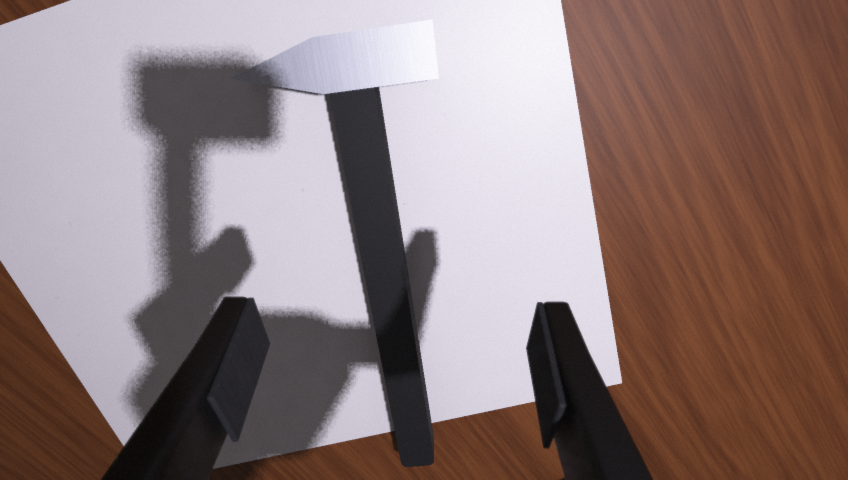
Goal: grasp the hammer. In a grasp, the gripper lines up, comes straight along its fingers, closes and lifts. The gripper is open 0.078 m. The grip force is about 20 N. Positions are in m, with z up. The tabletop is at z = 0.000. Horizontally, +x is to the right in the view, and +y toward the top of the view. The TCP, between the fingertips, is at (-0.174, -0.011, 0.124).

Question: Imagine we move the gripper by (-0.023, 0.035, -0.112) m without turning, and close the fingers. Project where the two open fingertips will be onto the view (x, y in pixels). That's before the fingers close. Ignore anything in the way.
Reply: (286, 140) and (444, 141)

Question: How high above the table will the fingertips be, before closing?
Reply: 0.012 m

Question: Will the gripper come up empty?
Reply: No

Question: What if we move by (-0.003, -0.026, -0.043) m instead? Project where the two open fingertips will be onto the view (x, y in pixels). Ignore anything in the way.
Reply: (300, 320) and (495, 323)

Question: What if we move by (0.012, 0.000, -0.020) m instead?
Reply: (320, 289) and (556, 293)

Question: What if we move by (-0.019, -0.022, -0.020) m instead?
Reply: (236, 345) and (459, 349)

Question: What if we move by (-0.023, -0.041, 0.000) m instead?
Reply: (207, 429) and (448, 434)

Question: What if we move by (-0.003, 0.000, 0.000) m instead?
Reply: (253, 321) and (521, 325)

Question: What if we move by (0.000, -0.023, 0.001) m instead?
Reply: (271, 388) and (524, 393)

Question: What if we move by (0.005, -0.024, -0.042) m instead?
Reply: (320, 320) and (518, 323)

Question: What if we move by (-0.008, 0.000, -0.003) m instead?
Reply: (241, 314) and (503, 319)
